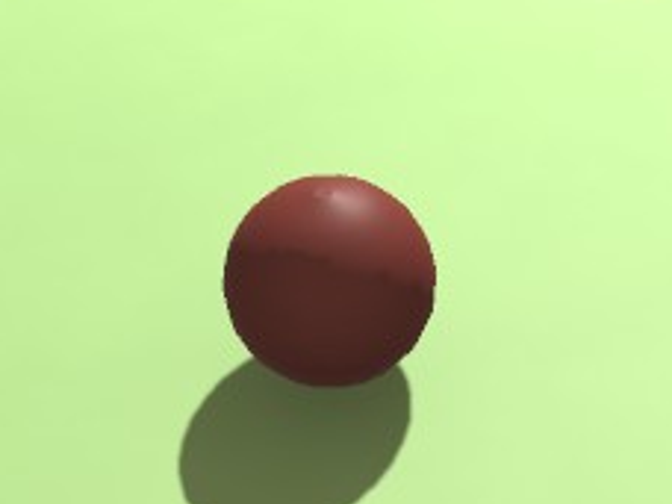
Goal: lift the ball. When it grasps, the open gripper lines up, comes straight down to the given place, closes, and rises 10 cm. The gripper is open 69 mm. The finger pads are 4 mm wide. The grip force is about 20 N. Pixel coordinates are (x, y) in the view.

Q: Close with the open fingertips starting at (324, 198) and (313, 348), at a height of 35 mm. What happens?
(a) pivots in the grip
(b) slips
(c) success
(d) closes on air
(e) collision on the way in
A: c
